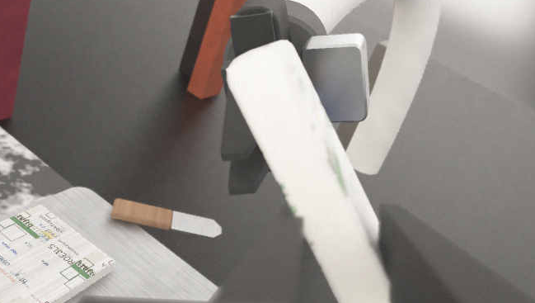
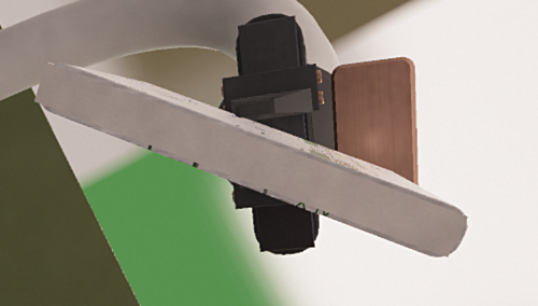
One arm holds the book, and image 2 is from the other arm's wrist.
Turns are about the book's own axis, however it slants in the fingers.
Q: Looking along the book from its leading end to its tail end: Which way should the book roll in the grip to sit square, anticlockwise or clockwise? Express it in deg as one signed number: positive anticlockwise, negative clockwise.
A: 27.5
